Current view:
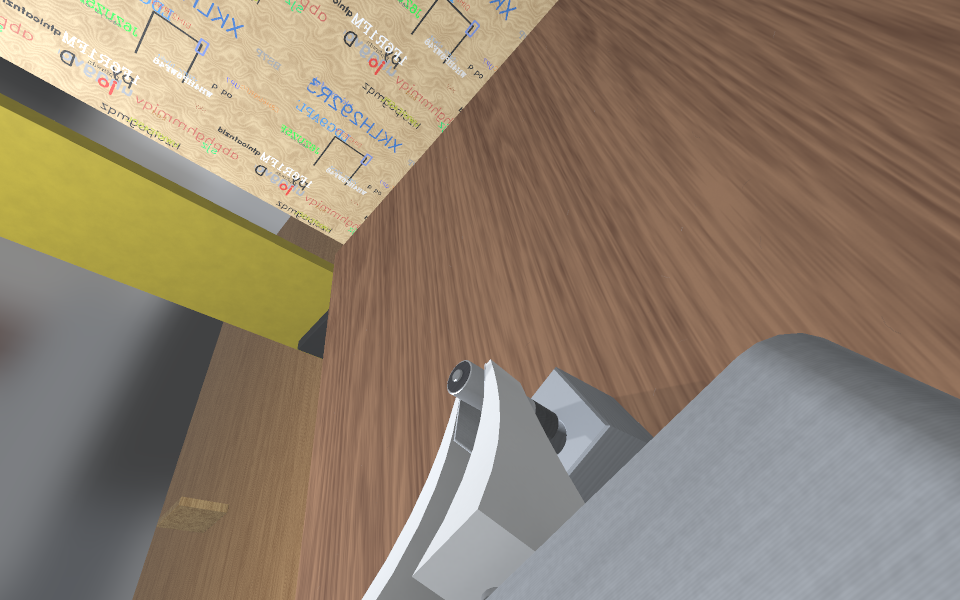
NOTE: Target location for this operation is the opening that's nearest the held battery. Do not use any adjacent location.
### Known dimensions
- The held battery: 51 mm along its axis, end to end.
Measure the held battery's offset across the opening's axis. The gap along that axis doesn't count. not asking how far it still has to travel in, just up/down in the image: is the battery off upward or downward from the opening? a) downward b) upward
b

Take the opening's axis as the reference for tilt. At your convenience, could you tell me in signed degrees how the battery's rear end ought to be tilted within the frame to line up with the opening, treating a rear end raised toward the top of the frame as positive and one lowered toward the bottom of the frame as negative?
-6.0°

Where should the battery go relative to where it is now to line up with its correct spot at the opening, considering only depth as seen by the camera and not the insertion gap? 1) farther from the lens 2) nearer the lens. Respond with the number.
2

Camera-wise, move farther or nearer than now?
Nearer

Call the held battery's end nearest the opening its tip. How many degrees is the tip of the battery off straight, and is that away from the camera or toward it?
5.8°, toward the camera
